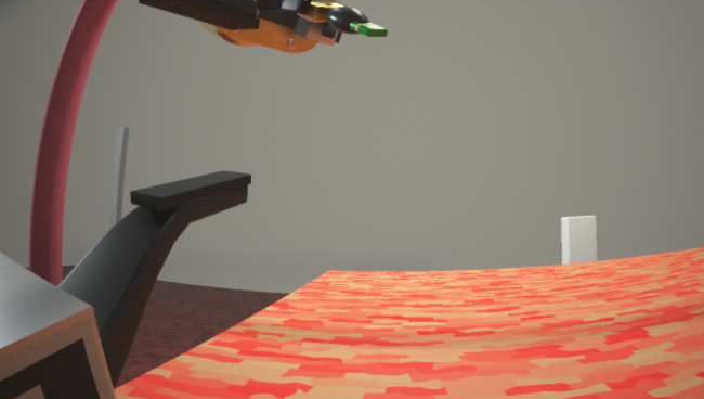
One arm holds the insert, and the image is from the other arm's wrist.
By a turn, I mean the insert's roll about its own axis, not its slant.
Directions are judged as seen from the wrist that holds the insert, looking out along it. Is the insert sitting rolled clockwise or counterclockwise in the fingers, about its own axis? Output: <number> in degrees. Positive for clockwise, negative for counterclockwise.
+17
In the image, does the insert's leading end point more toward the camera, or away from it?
toward
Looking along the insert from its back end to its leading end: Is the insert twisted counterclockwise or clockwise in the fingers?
clockwise
